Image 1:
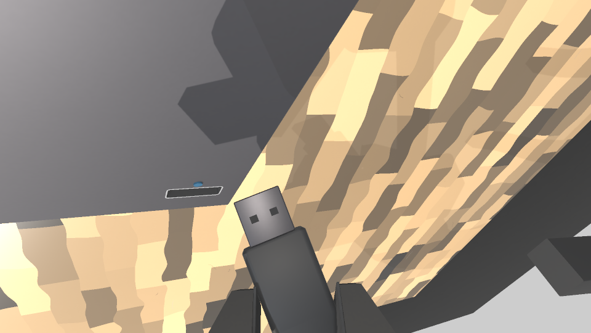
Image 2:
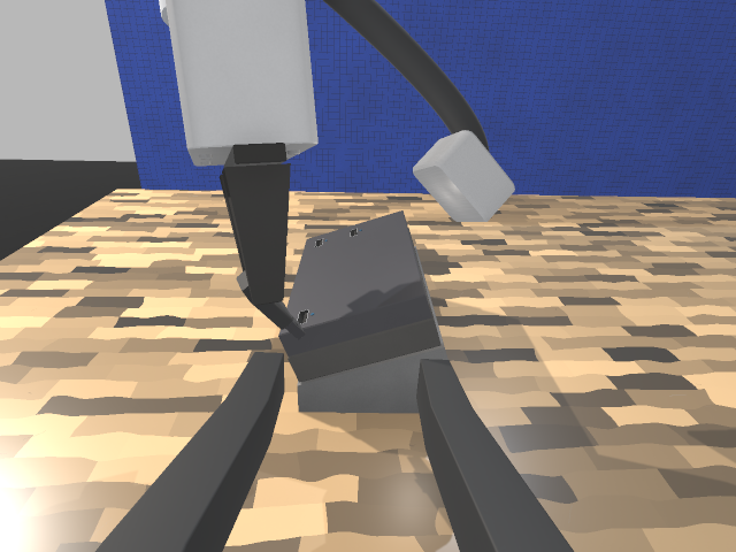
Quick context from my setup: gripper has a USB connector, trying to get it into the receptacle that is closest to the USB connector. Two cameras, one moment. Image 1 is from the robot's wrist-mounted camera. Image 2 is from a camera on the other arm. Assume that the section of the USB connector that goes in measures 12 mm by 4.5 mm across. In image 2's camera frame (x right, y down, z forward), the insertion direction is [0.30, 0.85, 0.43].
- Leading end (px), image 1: (255, 194)
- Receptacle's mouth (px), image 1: (194, 192)
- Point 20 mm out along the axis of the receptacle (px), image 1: (204, 276)
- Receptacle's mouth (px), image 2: (302, 317)
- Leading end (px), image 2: (298, 330)
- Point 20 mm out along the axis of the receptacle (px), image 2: (288, 284)
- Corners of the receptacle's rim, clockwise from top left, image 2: (299, 312), (308, 309), (306, 322), (296, 325)
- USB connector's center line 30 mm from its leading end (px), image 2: (258, 293)
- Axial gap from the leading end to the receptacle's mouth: 1.7 mm
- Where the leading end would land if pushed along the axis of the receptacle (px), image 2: (299, 333)
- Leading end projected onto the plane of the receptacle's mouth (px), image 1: (254, 187)
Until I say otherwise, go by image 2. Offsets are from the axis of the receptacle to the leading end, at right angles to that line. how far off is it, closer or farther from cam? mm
closer, 14.4 mm
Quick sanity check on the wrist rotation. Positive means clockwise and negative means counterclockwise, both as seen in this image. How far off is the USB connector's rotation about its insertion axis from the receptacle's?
-21.5°
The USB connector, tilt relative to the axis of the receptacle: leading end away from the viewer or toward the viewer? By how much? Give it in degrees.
Away, 11.2°
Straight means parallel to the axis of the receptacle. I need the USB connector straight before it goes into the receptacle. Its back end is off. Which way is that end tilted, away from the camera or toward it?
Toward the camera.
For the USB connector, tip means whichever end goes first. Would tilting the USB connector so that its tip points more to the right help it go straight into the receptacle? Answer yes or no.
no
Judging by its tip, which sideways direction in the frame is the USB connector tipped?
Right
